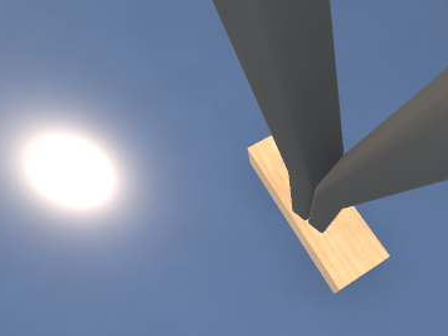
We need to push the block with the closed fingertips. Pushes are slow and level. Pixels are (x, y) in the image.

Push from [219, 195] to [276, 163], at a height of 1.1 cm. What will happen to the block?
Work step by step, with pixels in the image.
In the image, it goes mostly right.
The center of mass is at [313, 205].
The push's line passes above the center of mass.
Pushing right, above the center of mass, turns it clockwise.
Answer: It slides, and turns clockwise by about 20° (seen from above).
